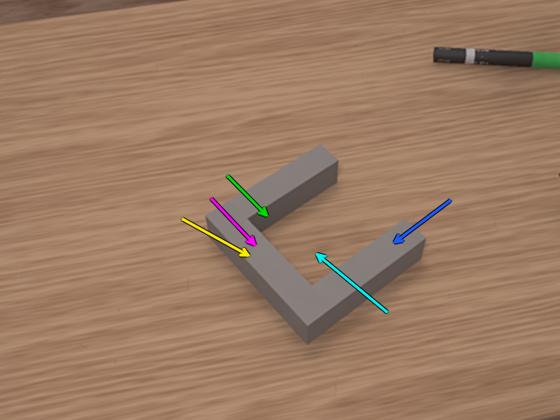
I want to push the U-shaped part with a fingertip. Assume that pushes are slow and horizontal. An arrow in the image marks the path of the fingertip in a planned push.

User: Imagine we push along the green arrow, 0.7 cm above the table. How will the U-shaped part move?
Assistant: It slides along with almost no turn.
